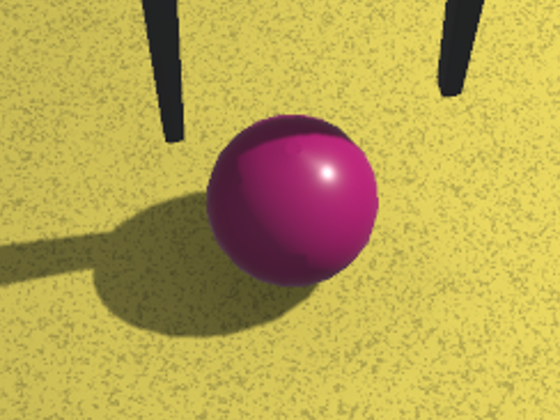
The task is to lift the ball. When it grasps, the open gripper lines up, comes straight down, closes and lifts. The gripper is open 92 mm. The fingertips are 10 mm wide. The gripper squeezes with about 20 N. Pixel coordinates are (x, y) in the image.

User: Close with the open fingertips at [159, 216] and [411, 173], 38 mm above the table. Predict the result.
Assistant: It's held firmly, and lifts cleanly.
